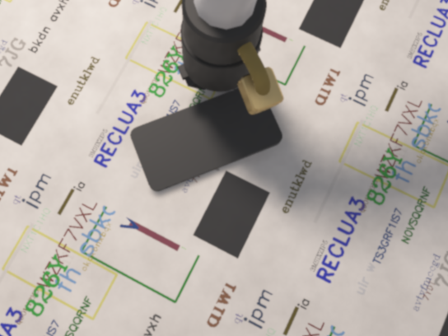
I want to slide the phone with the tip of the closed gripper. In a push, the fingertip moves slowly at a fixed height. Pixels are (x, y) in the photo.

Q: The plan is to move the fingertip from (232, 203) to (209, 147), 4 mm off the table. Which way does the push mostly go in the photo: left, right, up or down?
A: up

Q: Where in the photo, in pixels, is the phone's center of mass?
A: (206, 136)

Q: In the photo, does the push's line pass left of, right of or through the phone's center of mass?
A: Through it

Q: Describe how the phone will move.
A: It slides along with almost no turn.
